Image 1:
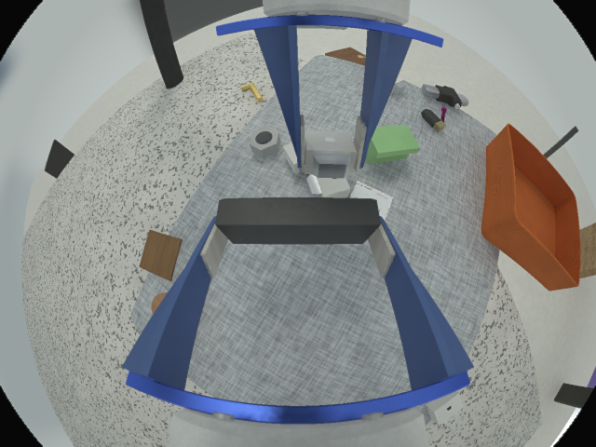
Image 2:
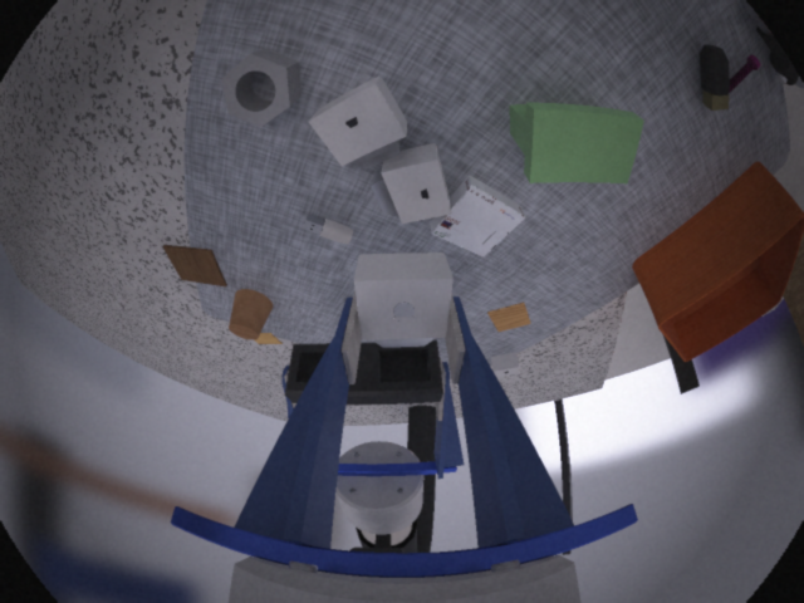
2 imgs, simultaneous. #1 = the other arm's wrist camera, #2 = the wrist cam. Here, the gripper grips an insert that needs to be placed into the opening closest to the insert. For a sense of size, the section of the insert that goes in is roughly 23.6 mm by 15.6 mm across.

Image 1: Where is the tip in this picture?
(331,171)

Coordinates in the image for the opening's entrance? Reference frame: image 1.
(336,209)

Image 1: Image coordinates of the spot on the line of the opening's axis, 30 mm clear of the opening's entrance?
(332,168)

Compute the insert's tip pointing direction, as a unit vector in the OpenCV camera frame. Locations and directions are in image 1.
[-0.01, 0.79, -0.61]

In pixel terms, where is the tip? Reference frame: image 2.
(403,337)

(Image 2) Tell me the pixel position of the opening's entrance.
(404,365)

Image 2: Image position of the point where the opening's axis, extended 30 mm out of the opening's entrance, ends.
(403,334)

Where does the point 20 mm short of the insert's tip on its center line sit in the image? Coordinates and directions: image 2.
(402,300)

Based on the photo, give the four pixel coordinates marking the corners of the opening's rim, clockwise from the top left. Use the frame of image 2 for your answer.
(378,350), (427,348), (430,379), (378,382)

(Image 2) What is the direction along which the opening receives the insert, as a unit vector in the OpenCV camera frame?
[0.01, 0.63, 0.78]

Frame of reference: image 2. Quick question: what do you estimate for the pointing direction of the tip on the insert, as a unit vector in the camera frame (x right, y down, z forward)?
[0.01, 0.81, 0.59]

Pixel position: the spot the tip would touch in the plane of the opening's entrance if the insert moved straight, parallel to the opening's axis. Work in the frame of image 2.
(403,365)

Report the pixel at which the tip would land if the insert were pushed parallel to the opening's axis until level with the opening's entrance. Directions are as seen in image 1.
(335,209)

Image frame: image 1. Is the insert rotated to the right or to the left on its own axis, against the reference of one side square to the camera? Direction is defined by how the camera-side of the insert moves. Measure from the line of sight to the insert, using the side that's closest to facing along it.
Right

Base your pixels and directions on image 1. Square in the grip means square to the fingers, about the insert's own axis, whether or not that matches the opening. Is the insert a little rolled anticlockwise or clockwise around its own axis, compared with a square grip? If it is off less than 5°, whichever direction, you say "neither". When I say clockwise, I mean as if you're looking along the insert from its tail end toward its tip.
neither

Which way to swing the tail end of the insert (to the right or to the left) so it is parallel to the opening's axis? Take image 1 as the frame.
Right

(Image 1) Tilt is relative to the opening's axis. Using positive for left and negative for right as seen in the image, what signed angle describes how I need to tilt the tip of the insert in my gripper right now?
2°

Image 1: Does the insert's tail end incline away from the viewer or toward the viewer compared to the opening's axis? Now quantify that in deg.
Away, 15°

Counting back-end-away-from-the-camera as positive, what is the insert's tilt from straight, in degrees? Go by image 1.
15 degrees

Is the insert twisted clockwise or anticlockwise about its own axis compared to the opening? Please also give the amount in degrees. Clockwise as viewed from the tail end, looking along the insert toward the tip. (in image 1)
0°
